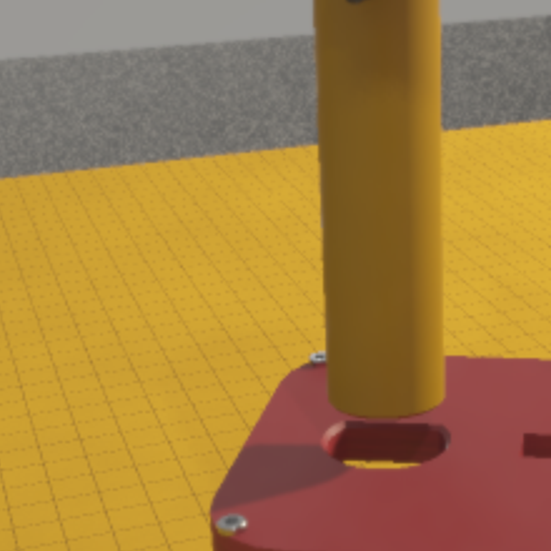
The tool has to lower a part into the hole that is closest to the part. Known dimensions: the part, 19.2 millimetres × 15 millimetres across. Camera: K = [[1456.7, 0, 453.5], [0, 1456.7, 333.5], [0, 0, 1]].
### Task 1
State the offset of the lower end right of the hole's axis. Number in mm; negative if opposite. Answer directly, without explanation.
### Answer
+0.2
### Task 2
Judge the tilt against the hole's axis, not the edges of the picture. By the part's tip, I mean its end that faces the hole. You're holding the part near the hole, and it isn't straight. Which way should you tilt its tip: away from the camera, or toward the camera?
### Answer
away
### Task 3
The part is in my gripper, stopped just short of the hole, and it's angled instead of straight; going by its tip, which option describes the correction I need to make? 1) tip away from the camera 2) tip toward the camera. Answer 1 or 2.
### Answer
1
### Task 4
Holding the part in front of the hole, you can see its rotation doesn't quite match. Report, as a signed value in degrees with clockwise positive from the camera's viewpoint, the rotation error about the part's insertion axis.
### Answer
-4 degrees
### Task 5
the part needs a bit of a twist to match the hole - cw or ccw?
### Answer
cw
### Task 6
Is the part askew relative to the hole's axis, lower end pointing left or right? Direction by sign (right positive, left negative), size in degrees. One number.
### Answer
-1
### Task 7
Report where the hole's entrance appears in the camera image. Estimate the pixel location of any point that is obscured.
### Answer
(386, 439)
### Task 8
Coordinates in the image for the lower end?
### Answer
(386, 400)
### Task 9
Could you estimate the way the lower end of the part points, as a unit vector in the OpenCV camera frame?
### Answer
[0.01, 0.95, 0.31]
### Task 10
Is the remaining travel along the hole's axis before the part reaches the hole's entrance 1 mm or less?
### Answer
No
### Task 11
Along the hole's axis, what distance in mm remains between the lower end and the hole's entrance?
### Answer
6.7 mm
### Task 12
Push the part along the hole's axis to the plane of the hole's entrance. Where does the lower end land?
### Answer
(387, 437)
